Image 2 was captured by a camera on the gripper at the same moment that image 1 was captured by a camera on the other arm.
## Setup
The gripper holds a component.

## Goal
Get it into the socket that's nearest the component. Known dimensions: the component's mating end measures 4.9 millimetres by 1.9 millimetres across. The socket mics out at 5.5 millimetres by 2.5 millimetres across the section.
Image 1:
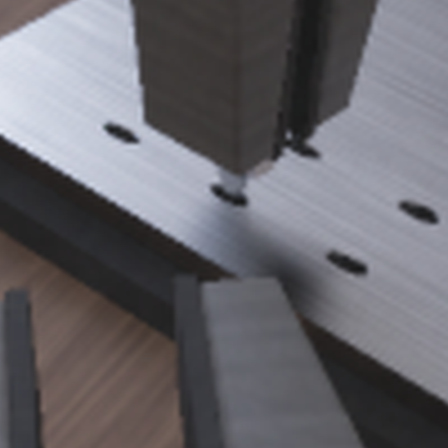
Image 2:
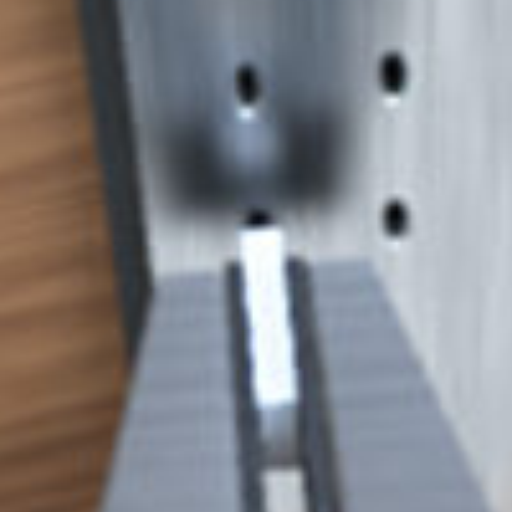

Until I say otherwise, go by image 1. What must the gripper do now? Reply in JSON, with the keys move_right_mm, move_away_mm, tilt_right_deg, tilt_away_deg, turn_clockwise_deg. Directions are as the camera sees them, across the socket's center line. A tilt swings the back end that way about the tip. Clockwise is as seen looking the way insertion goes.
{"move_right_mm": -0.1, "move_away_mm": -0.1, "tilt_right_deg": 0, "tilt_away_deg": 0, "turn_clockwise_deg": 0}
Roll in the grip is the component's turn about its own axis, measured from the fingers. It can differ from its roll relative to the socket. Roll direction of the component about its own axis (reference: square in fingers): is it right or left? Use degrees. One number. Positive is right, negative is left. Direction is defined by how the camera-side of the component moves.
0
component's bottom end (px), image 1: (230, 190)
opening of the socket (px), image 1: (230, 194)
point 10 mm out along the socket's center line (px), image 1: (236, 127)
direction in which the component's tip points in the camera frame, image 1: [0.00, 0.79, 0.62]
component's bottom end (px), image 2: (260, 236)
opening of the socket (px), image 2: (258, 233)
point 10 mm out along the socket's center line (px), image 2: (265, 297)
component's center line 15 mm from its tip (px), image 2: (270, 336)
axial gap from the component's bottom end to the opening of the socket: 0.6 mm
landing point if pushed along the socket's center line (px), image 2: (259, 232)
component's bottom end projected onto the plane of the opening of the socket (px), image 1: (230, 194)
